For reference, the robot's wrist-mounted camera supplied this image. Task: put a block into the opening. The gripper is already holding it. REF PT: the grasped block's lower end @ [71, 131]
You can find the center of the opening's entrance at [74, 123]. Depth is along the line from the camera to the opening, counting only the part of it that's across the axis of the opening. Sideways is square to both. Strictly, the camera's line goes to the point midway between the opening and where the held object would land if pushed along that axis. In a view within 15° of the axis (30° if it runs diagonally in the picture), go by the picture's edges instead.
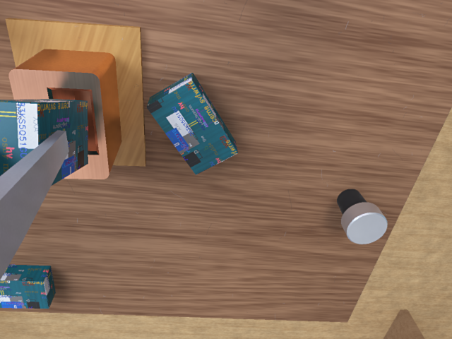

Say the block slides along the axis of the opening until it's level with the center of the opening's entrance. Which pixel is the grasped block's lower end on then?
[74, 127]

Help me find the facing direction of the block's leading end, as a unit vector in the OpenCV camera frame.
[-0.07, -0.18, 0.98]

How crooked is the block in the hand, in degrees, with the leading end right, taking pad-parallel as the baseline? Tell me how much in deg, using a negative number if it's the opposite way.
-2

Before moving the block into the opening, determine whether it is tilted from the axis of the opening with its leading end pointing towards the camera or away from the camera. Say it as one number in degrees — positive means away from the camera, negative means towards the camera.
16

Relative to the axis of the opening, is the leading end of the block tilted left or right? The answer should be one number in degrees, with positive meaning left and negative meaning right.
-13

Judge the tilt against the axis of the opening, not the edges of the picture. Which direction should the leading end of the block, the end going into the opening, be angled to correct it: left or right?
left

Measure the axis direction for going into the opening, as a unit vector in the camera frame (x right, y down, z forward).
[-0.07, -0.51, 0.86]

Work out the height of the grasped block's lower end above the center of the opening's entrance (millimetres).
7 mm

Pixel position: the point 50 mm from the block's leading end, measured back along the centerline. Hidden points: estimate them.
[37, 141]
